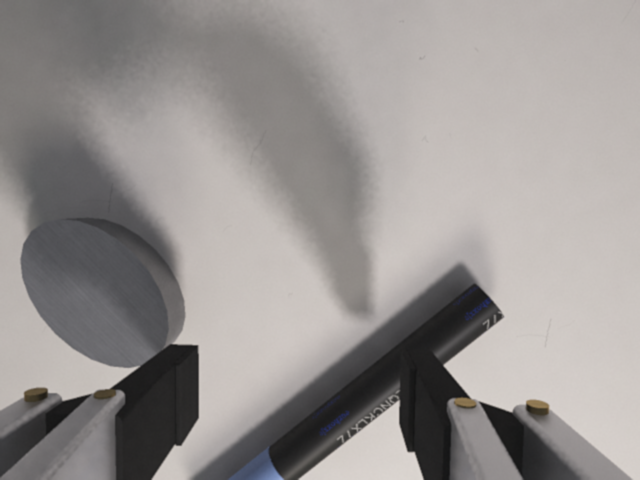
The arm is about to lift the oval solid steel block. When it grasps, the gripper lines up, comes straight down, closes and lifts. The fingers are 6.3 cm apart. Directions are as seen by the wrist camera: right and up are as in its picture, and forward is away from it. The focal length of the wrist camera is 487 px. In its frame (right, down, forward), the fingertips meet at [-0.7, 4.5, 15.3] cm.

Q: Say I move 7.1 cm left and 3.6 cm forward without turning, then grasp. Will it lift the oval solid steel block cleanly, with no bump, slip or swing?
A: No.
